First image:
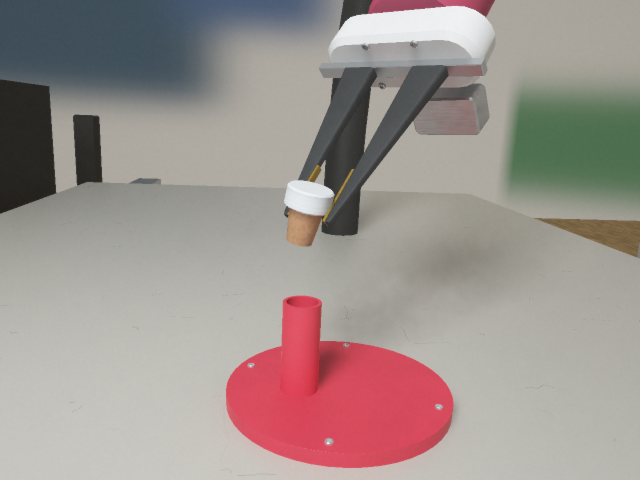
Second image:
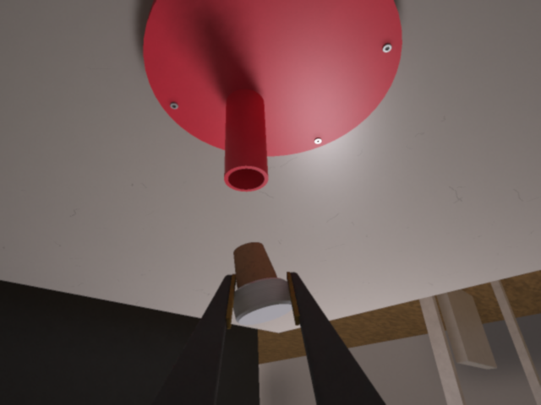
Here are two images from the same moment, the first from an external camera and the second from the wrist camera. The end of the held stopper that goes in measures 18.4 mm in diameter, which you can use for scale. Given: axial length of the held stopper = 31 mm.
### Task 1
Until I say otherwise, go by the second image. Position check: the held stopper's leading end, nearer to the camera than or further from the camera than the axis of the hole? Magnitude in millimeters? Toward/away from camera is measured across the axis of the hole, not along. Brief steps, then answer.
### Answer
The second image: tip at (248, 249), hole at (246, 179)
The first image: tip at (299, 241), hole at (302, 301)
Let g be the gap along the axis, d the offset away from the second image's camera, and s the offset to the right in the second image
s ≈ 0.5 mm
In the second image it looks 33.0 mm out along the axis: 0.81 g + 0.58 d = 33.0
In the first image it looks 33.3 mm out along the axis: 0.94 g - 0.25 d - 0.22 s = 33.3
Solving: g = 37.0 mm, d = 5.3 mm
Answer: 5.3 mm further
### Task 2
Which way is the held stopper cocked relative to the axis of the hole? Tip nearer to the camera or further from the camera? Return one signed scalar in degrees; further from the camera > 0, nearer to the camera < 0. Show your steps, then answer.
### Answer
If it were straight, the held stopper would be seen about 66° from end-on
It's seen about 65° from end-on
Its rear end leans 66 - 65 = 1° nearer to the camera, so its tip points further from the camera
Answer: 1
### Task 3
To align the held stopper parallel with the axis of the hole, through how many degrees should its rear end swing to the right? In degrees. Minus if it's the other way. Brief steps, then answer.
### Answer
Tip at (248, 249)
30 mm back along its center line: (265, 311)
If it were straight, that would be at (249, 314)
The difference has a component of 15.6 px to the right
At about 2.34 px/mm, that's 15.6 / 2.34 = 6.7 mm
Its rear end leans asin(6.7 / 30) = 13° that way, so its tip points to the left
Answer: -13
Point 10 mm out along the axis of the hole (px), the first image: (302, 285)
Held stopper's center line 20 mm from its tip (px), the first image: (306, 207)
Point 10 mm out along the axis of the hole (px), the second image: (246, 195)
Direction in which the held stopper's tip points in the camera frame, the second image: [-0.27, -0.82, 0.51]
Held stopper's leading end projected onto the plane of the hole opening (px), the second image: (247, 185)
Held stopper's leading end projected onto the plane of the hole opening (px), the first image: (296, 304)
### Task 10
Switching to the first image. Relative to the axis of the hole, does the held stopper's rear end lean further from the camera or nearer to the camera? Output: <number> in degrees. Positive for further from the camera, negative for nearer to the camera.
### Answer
-8
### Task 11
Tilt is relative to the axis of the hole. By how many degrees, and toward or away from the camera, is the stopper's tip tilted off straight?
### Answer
8 degrees, away from the camera.
